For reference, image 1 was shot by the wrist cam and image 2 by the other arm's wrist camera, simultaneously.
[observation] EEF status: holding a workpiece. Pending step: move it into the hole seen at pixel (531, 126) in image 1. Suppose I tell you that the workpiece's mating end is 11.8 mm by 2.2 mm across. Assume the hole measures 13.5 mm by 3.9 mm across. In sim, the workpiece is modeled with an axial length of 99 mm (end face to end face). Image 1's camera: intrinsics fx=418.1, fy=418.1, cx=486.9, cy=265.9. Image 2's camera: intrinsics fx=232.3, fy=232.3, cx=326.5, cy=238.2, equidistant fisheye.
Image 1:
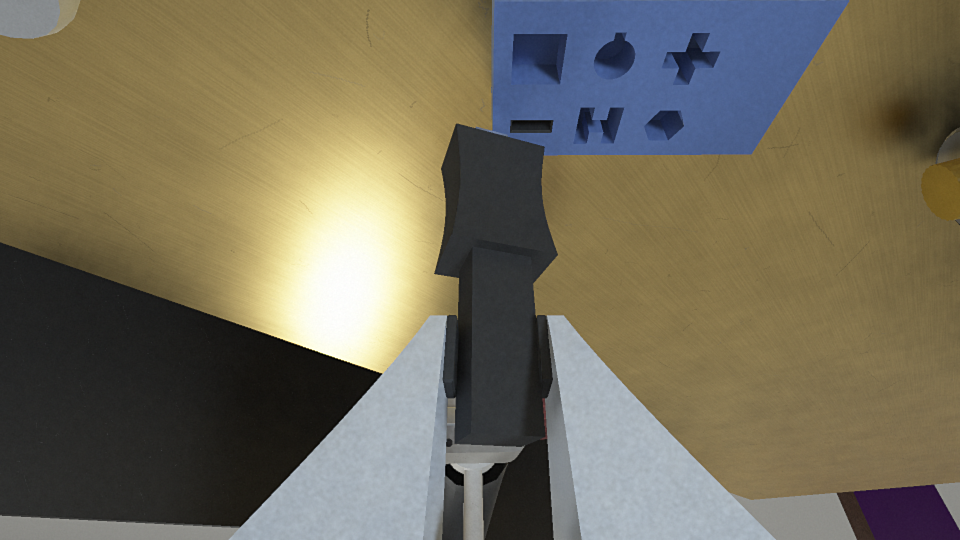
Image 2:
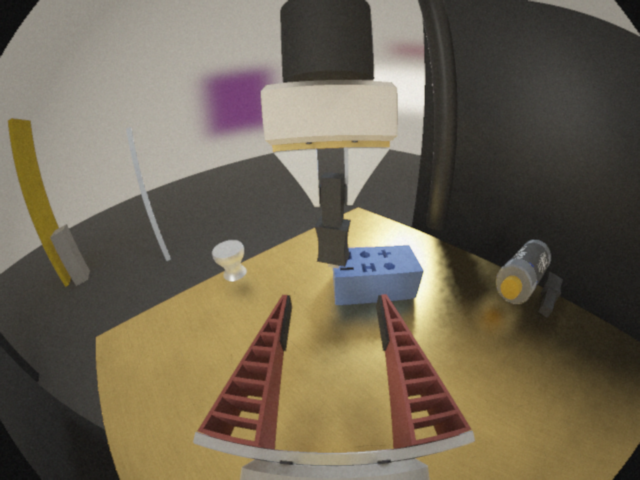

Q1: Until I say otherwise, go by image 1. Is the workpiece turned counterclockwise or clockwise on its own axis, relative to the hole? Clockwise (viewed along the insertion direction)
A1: clockwise

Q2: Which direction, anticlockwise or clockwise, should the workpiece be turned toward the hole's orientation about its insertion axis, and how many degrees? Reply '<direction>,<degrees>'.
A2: anticlockwise,19

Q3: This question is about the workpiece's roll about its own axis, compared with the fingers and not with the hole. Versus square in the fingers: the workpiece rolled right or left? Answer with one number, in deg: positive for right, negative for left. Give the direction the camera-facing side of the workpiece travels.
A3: +19

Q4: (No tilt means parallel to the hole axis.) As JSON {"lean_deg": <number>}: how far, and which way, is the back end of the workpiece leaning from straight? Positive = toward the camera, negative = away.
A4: {"lean_deg": -4}

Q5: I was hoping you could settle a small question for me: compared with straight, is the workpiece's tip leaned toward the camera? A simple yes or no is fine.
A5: Yes

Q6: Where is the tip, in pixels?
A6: (490, 133)

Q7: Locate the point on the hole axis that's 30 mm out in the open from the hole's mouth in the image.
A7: (537, 186)

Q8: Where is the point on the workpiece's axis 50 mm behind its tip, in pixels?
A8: (493, 253)

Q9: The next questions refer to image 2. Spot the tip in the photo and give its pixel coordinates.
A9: (333, 267)

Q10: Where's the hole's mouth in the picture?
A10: (347, 268)

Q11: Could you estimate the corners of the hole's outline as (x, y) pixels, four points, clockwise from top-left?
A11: (340, 267), (353, 267), (353, 269), (340, 270)

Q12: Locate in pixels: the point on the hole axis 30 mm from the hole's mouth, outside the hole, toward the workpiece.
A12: (347, 245)

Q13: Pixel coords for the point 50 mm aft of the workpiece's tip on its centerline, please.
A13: (333, 226)

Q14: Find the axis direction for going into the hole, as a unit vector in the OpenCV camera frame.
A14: [0.03, 0.85, 0.53]

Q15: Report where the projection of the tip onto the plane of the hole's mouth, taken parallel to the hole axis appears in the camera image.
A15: (333, 269)

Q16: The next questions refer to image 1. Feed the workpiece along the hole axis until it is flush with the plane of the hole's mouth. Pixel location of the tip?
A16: (490, 126)
